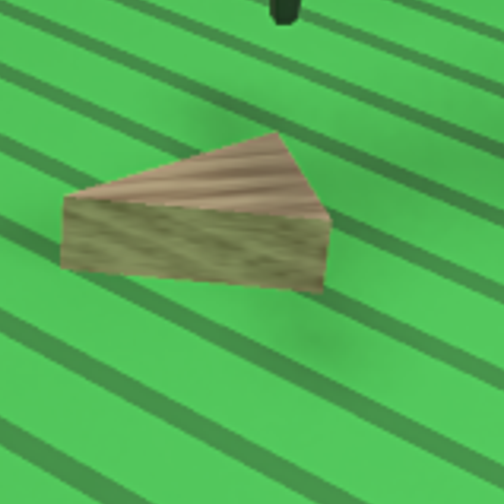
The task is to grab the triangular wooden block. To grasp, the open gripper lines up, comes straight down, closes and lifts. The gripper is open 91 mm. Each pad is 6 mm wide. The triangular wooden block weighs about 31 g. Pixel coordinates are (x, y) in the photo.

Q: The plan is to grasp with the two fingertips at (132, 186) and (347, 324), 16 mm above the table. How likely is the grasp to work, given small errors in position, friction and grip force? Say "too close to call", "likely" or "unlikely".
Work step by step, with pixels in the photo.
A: Way in: clear.
The fingers overlap it by 10 mm from their tips.
Width at the pads: 25 mm
Once gripped, the pads press on it about 20° from head-on.
Weight: about 31 g
Center of mass: (221, 217), 13 mm horizontally from the middle of where it's gripped
The pads can hold that.
Answer: likely
